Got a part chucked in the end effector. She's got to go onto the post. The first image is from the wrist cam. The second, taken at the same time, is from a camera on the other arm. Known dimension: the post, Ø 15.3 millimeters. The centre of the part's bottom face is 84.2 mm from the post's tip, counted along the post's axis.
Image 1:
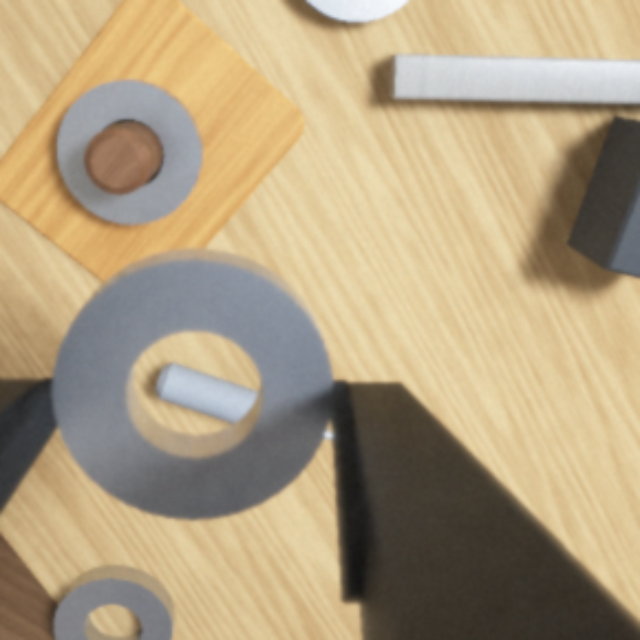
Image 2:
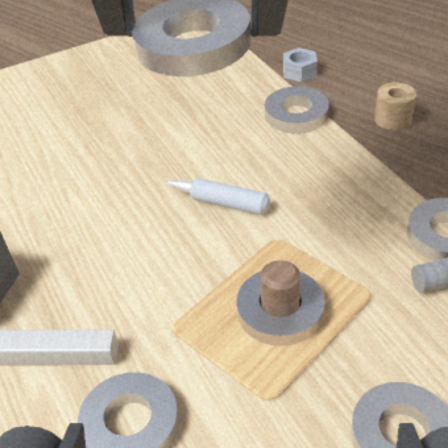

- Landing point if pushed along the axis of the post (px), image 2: (214, 239)
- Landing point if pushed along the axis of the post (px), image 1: (231, 240)

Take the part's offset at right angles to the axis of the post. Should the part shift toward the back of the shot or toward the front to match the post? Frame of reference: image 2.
Toward the front

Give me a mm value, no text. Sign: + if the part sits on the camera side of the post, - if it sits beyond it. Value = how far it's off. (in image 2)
-19.2
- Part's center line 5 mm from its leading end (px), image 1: (195, 390)
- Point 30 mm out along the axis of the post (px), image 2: (280, 213)
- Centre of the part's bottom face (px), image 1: (197, 376)
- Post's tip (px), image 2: (280, 271)
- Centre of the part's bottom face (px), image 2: (194, 45)
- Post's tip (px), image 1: (115, 163)
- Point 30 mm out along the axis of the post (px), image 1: (85, 182)
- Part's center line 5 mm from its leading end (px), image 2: (191, 29)

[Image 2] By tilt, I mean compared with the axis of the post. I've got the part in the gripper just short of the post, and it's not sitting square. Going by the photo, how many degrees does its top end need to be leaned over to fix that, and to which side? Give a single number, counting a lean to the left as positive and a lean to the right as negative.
-3°

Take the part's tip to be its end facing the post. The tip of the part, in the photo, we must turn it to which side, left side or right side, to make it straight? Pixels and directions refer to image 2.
left
